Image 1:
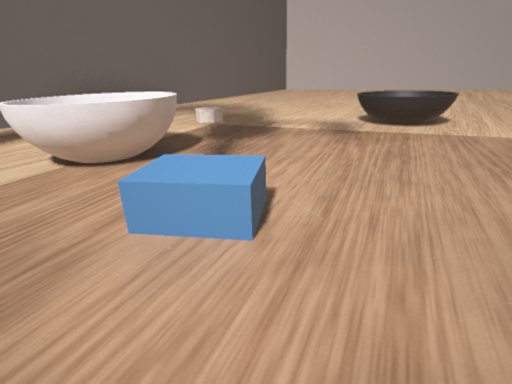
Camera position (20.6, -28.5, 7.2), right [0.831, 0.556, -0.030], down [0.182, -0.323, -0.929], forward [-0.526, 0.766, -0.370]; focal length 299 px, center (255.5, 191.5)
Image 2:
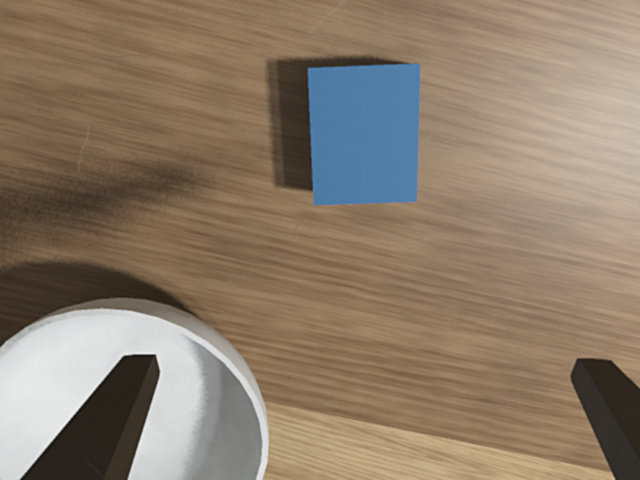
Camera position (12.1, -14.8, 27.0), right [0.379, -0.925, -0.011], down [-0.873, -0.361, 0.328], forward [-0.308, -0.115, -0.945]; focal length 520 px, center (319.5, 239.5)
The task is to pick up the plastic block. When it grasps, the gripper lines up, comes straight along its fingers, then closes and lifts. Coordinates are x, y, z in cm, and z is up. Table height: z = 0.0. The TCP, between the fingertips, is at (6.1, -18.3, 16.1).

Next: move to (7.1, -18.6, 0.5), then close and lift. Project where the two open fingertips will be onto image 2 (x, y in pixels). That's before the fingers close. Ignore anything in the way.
(260, 183) and (453, 185)

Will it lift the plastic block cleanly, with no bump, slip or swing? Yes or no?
Yes
